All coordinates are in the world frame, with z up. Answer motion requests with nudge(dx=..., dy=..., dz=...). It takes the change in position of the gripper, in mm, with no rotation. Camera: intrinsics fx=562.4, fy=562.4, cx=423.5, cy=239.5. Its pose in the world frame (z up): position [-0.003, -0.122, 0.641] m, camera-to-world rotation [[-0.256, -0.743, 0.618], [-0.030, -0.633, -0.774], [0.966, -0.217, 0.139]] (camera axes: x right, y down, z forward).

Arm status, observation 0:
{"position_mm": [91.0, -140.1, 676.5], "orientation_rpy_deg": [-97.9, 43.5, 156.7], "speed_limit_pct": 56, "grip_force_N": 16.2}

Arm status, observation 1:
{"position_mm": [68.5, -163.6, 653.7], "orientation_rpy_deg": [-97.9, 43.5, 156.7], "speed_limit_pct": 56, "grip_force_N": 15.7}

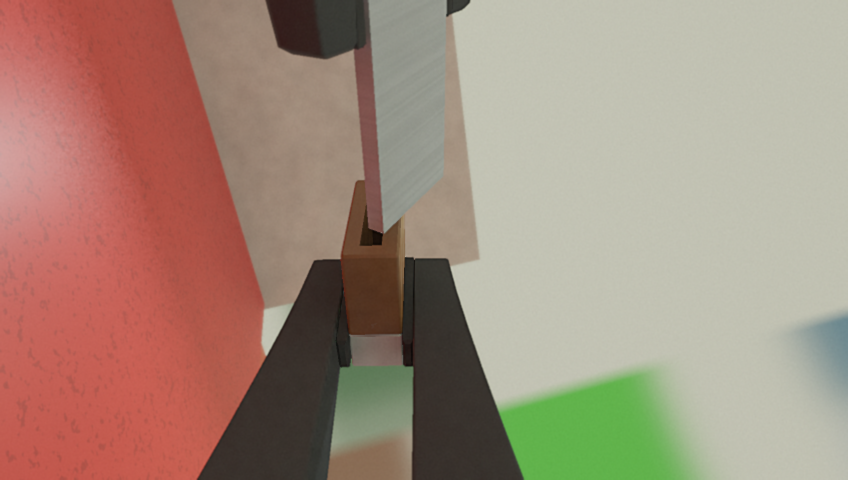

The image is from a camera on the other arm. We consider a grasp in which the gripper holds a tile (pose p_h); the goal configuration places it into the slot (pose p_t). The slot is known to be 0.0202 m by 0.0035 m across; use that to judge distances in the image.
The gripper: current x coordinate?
68.5 mm
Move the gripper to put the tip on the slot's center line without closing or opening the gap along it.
nudge(dx=1.4, dy=0.1, dz=-5.7)
